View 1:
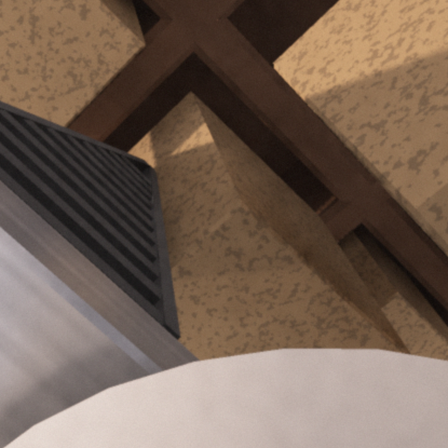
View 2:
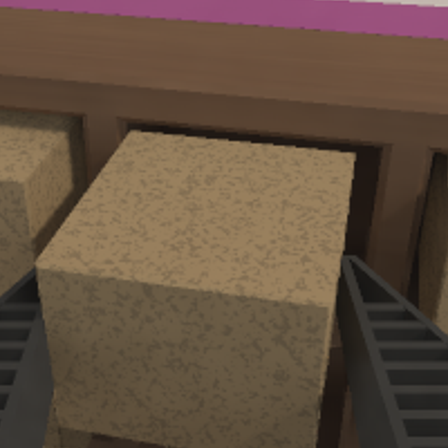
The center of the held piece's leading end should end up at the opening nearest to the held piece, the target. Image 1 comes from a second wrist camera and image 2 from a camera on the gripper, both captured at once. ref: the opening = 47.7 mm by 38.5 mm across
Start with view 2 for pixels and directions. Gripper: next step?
It's lined up and straight, so guide it straight in.

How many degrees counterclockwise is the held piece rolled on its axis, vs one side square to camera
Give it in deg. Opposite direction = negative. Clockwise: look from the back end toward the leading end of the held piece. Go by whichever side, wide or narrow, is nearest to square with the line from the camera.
16

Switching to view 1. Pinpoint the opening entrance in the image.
(205, 195)

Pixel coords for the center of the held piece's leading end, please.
(202, 208)

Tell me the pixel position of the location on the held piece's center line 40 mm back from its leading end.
(243, 330)

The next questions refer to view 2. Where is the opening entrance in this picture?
(245, 227)

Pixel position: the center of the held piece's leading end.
(237, 216)

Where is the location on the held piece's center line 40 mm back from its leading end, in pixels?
(189, 346)

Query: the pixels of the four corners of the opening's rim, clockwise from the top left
(123, 125), (382, 150), (357, 322), (133, 290)

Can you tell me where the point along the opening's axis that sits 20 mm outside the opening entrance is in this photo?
(225, 285)

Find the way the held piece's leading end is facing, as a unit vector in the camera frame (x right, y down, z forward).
[0.22, -0.55, 0.80]

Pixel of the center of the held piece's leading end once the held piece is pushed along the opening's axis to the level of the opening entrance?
(238, 216)

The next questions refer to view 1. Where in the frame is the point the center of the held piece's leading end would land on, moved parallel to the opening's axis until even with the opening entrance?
(202, 207)
